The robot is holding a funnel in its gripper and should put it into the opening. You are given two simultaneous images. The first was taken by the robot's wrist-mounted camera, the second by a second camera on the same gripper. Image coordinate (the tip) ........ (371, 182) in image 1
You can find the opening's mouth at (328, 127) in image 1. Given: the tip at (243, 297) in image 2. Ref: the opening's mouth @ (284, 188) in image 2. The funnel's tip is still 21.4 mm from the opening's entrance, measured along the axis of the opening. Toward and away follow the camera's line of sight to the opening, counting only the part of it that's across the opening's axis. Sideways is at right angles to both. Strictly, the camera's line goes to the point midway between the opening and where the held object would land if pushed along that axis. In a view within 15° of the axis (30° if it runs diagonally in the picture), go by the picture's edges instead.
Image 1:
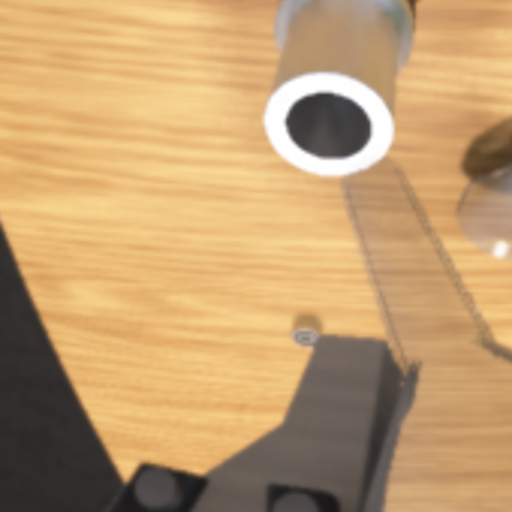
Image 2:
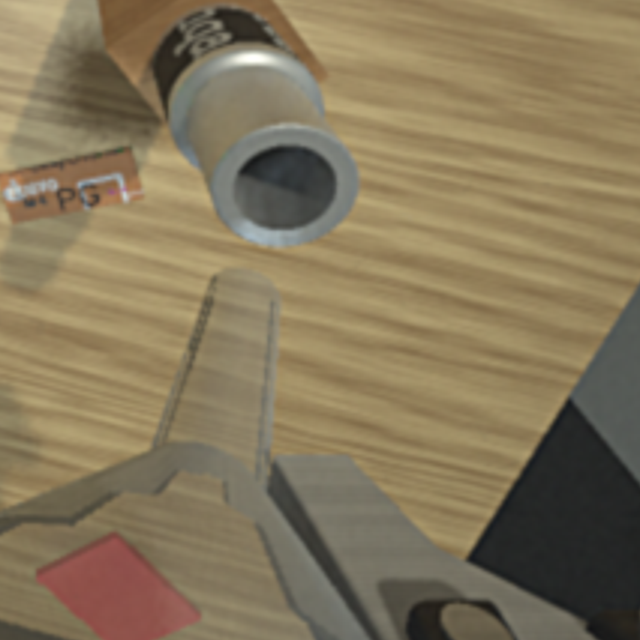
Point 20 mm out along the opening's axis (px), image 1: (316, 210)
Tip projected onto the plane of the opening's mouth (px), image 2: (215, 218)
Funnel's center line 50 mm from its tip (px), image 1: (505, 473)
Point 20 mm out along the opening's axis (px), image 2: (322, 259)
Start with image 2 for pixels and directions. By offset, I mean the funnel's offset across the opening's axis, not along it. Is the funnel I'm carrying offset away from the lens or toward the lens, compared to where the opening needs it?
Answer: It's offset away from the lens.
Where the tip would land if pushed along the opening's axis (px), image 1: (378, 92)
